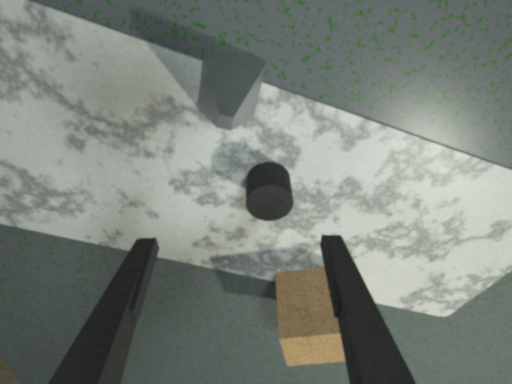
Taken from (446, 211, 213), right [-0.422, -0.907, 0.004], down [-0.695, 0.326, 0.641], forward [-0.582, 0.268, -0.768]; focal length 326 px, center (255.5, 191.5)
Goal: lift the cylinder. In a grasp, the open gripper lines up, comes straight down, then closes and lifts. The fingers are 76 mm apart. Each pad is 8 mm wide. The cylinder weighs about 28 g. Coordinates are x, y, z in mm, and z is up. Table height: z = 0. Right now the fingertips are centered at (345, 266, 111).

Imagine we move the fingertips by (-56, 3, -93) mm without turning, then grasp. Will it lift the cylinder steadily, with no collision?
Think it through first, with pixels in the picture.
Open fingertips: (223, 197) and (320, 195)
Their height above the table: 19 mm
Way in: clear.
The fingers overlap it by 11 mm from their tips.
Width at the pads: 35 mm
Once gripped, the pads press on it head-on.
Weight: about 28 g
Center of mass: (268, 191), 2 mm horizontally from the middle of where it's gripped
The pads can hold that.
Answer: Yes.

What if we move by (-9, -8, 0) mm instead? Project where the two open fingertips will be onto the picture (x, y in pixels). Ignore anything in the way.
(183, 248) and (343, 246)

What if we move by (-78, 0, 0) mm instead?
(234, 320) and (360, 318)
